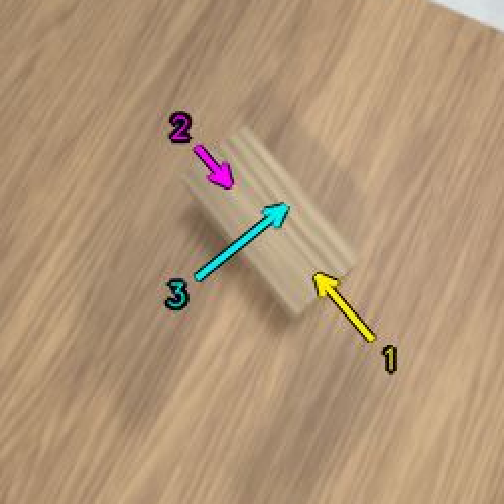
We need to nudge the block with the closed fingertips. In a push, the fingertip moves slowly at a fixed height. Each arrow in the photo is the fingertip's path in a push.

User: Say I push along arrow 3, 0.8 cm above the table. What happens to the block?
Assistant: It slides, and turns clockwise by about 50° (seen from above).
